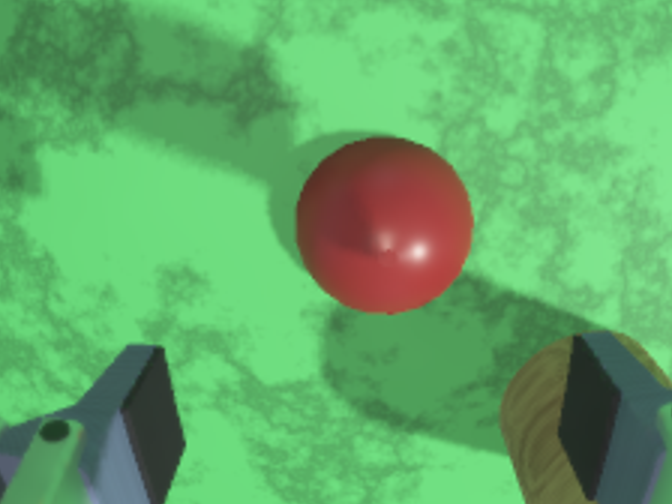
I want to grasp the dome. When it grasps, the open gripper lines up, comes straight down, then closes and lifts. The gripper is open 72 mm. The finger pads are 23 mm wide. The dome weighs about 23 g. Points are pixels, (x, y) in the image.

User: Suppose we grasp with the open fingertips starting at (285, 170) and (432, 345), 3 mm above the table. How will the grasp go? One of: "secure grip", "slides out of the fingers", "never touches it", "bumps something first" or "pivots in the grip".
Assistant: secure grip
